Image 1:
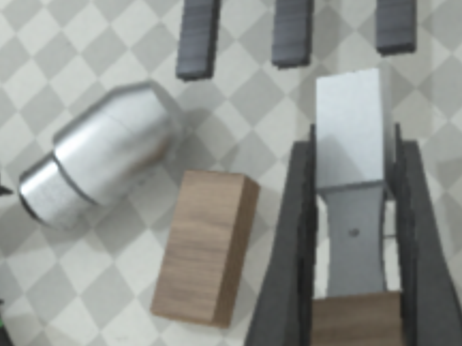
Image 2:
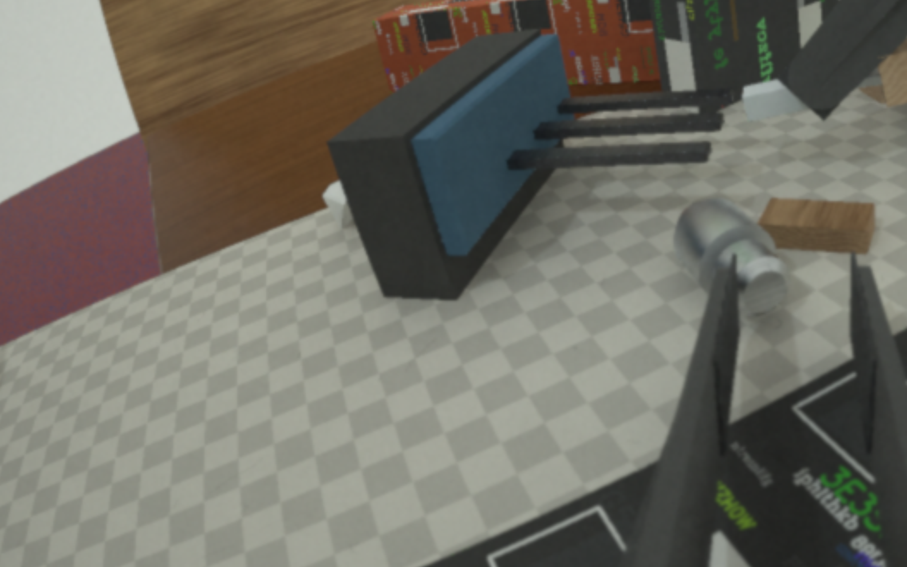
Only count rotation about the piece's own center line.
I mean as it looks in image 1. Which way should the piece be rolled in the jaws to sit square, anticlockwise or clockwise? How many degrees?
clockwise, 15°
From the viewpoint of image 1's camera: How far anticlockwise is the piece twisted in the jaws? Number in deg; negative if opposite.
15
